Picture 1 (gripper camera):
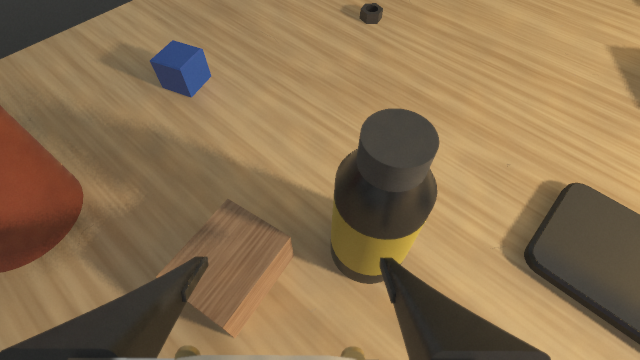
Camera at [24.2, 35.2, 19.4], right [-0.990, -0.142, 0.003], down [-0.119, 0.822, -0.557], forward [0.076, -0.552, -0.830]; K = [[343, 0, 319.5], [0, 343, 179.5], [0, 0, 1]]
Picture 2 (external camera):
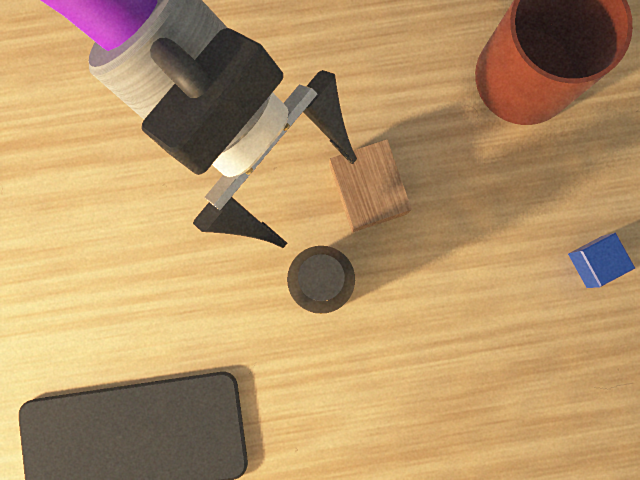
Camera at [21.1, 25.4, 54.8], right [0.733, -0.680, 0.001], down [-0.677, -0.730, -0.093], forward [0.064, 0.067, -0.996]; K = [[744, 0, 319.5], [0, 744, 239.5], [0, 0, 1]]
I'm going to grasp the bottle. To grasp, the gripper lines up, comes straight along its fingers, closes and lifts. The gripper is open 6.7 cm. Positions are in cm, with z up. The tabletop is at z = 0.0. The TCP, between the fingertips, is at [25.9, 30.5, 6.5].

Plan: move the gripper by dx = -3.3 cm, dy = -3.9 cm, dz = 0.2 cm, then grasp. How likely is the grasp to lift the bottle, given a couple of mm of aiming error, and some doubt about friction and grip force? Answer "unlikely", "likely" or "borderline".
likely
